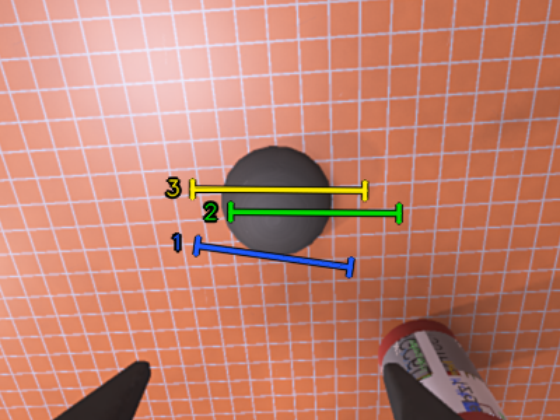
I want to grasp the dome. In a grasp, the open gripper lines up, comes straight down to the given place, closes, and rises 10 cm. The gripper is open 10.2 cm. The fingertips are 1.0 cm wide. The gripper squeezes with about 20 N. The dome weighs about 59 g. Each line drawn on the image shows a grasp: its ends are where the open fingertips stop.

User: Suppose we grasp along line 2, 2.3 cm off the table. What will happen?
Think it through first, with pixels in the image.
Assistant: Open fingertips: (230, 211) and (399, 213)
Way in: a finger hits the dome at (230, 215).
Answer: A finger hits the dome on the way in.
